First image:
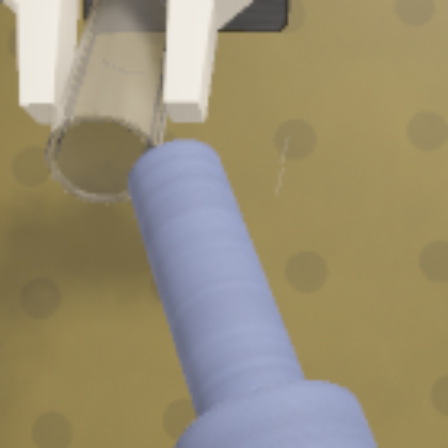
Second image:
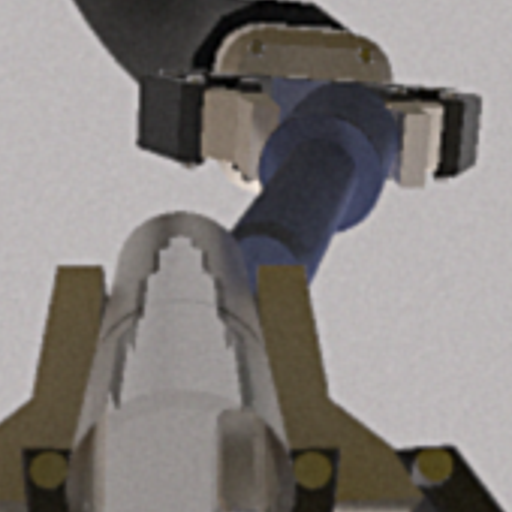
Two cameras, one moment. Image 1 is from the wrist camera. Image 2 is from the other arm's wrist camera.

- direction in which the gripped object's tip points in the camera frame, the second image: [-0.31, 0.26, -0.92]
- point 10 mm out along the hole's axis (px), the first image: (93, 195)
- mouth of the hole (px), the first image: (101, 160)
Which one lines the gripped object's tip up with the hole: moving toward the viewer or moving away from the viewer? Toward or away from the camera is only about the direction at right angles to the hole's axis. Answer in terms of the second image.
toward
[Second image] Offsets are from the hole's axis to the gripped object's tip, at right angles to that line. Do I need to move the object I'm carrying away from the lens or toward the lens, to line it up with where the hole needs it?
I need to move it toward the lens.
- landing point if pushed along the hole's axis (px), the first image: (174, 155)
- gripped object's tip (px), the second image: (261, 272)
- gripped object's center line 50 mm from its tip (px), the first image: (250, 397)
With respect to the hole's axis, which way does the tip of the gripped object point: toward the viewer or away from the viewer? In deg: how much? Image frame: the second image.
away, 4°
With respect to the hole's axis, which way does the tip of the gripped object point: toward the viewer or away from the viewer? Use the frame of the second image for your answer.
away
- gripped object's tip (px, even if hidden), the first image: (172, 169)
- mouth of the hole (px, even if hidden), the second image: (180, 273)
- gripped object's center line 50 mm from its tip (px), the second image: (314, 185)
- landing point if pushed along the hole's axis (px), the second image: (263, 279)
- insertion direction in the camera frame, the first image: [-0.04, -0.79, 0.61]
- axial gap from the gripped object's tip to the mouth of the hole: 3.9 mm
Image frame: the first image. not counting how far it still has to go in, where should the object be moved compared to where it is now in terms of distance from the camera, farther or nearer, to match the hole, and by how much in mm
farther, 4.1 mm
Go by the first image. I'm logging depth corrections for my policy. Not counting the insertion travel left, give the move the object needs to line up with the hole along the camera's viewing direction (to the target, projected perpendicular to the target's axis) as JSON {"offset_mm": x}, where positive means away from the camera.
{"offset_mm": 4.1}
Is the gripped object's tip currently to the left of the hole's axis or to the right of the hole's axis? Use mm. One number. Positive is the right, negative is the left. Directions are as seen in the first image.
12.9
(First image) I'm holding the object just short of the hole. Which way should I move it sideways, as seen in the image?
Left.
